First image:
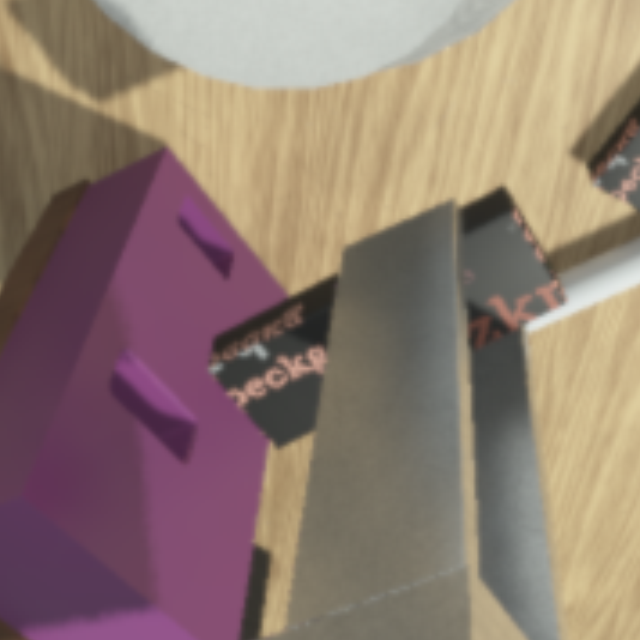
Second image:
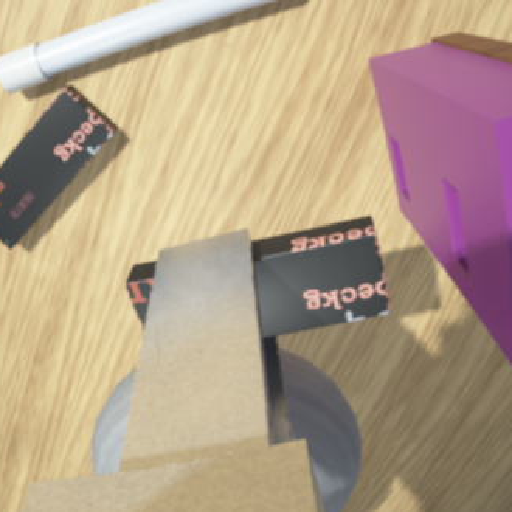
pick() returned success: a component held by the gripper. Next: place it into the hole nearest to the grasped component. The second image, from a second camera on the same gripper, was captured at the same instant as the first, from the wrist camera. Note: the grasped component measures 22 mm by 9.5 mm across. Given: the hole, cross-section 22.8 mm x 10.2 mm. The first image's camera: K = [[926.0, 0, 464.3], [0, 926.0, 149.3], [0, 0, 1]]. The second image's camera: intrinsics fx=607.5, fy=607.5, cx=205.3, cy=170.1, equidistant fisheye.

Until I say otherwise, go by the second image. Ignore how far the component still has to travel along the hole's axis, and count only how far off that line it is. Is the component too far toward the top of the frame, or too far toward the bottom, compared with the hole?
Too far toward the bottom

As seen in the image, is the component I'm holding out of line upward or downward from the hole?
downward

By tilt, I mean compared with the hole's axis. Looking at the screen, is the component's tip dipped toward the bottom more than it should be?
Yes

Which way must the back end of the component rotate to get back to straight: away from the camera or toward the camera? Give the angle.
Toward the camera, 6°

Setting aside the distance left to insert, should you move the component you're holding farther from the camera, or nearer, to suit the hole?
Farther
